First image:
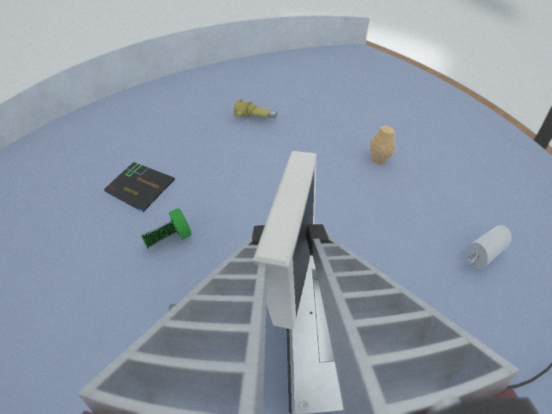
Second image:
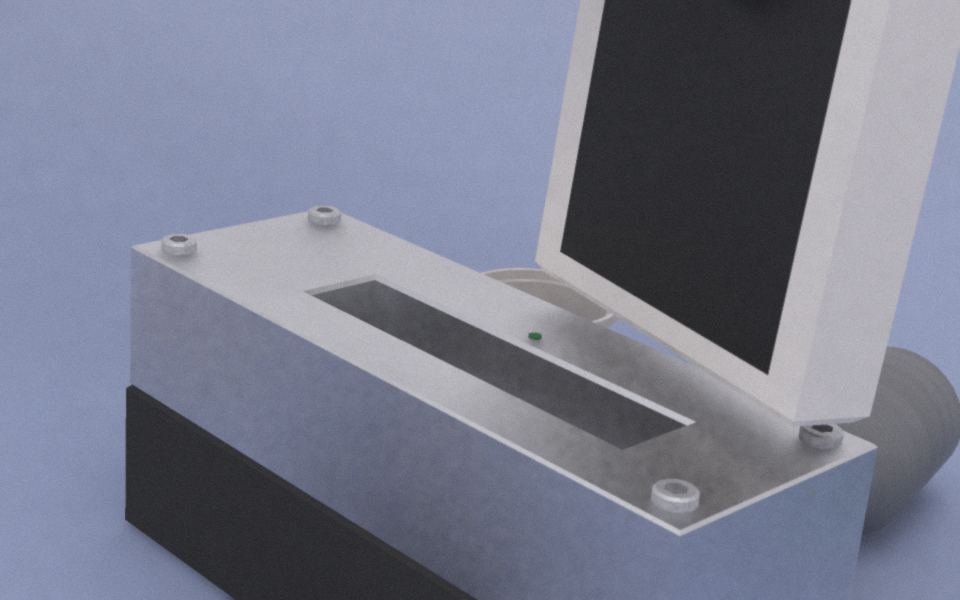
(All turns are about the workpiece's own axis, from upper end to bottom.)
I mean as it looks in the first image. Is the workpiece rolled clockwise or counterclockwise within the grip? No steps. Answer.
Clockwise

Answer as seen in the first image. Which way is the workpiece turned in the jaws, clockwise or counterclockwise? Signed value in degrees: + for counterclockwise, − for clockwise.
-15.2

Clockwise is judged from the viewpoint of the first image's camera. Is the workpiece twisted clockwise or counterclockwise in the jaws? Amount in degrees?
Clockwise, 15.2°

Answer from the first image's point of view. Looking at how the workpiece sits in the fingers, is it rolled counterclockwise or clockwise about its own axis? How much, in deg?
Clockwise, 15.2°
